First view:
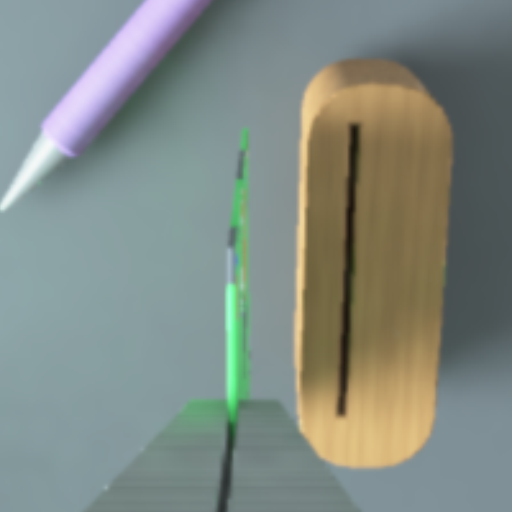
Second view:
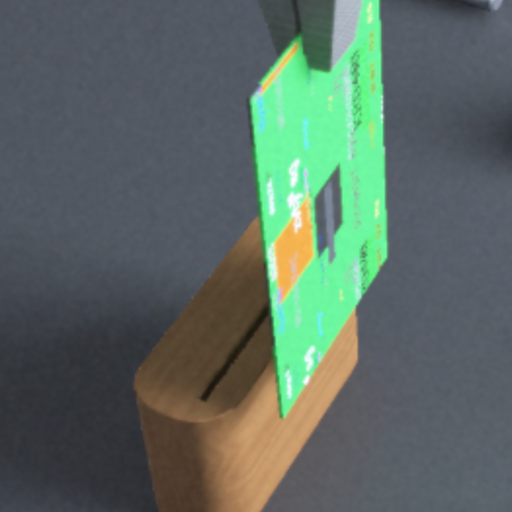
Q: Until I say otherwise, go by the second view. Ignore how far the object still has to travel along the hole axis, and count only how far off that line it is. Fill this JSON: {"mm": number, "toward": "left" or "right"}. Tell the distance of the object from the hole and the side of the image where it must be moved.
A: {"mm": 16.0, "toward": "left"}
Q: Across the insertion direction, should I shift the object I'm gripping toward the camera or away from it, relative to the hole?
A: I should shift it away from the camera.
